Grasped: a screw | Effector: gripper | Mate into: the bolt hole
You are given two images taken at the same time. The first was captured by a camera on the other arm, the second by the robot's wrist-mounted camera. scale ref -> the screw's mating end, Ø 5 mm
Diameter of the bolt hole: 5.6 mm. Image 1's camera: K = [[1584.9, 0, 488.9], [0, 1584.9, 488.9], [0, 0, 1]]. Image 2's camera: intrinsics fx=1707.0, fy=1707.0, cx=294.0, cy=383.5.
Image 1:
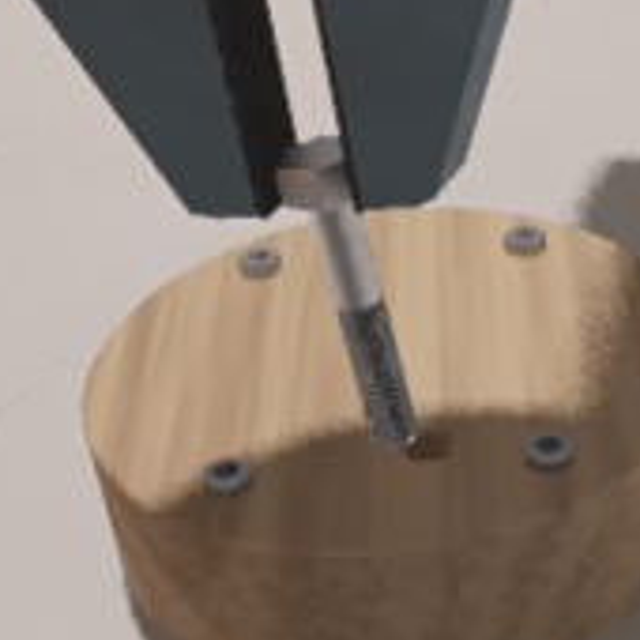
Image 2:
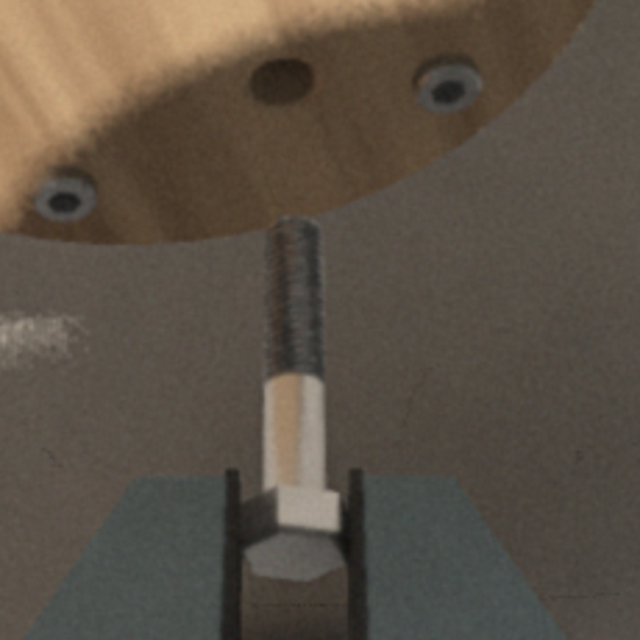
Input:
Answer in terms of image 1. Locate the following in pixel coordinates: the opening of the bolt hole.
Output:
(427, 442)
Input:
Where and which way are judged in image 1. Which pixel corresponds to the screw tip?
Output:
(395, 434)
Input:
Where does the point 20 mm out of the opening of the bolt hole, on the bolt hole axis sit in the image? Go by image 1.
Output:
(408, 281)
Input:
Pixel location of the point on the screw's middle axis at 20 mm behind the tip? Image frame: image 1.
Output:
(348, 259)
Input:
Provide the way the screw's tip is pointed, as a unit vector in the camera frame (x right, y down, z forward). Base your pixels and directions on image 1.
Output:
[0.19, 0.79, 0.58]
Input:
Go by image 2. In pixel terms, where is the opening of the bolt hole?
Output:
(282, 86)
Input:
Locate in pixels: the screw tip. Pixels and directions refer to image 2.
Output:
(294, 232)
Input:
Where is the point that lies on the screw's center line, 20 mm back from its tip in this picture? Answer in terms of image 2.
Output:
(294, 434)
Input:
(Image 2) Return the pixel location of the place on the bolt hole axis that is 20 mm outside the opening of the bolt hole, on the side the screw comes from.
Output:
(313, 280)
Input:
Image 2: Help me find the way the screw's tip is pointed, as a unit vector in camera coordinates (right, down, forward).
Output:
[0.00, -0.83, 0.56]
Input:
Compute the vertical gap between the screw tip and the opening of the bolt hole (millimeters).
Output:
7.9
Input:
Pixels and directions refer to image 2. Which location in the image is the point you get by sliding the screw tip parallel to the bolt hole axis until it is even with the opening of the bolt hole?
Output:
(283, 161)
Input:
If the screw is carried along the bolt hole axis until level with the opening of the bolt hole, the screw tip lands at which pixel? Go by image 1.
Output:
(403, 495)
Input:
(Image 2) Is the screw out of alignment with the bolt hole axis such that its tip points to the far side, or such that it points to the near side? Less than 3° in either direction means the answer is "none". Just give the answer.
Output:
none
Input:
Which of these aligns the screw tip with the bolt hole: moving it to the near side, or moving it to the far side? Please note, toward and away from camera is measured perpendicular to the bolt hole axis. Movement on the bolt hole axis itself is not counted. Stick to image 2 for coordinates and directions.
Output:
Near side
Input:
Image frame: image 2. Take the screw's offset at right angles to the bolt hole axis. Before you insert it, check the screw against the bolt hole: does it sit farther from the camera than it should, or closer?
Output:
Farther
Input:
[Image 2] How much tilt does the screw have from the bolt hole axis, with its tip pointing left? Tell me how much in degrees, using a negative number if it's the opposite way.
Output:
-6.9
